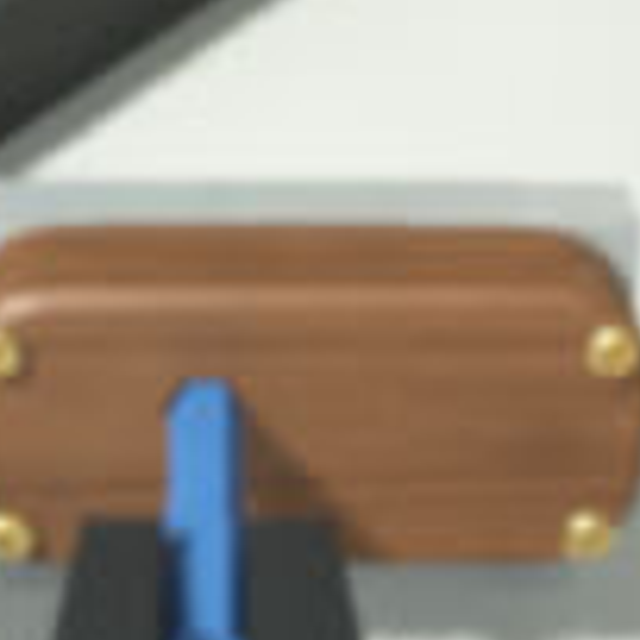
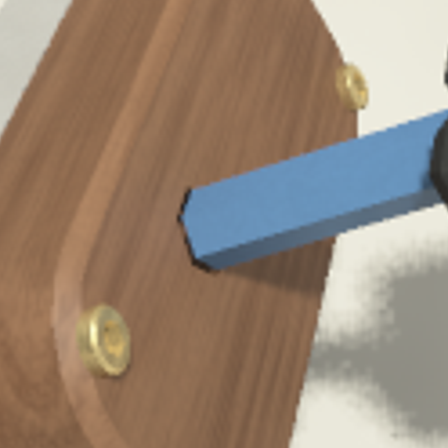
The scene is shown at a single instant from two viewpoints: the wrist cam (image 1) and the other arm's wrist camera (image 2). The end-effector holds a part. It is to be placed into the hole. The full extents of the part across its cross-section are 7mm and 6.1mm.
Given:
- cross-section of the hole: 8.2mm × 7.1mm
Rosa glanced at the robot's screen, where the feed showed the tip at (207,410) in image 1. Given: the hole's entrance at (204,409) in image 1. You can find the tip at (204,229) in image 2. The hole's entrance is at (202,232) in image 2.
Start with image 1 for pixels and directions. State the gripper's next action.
It's lined up and straight, so push it straight in.
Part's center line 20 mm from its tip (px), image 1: (207,531)
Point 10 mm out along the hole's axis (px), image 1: (204,467)
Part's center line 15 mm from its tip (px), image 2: (359,182)
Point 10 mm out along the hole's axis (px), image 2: (304,201)
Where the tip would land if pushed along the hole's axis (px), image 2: (203,230)
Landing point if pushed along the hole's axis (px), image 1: (207,409)
